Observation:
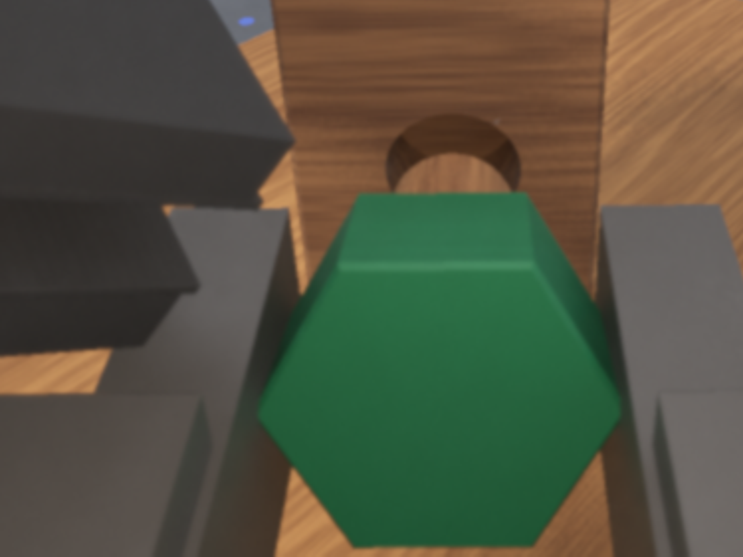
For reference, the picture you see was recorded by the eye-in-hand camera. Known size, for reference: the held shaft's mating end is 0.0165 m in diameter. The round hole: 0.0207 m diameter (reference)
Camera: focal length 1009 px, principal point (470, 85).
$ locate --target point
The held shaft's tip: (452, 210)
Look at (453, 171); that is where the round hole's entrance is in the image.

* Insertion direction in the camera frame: [0.01, -0.52, 0.86]
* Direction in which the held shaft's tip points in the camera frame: [0.01, -0.27, 0.96]
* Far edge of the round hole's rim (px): (451, 224)
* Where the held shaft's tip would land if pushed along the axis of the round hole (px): (455, 136)
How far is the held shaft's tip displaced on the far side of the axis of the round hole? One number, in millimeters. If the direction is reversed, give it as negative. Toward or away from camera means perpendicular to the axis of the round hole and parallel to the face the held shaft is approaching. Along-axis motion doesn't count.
-6
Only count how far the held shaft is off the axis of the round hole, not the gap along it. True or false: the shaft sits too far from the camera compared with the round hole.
False
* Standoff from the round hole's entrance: 18 mm
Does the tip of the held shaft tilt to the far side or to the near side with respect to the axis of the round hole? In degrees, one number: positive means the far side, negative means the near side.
15.4
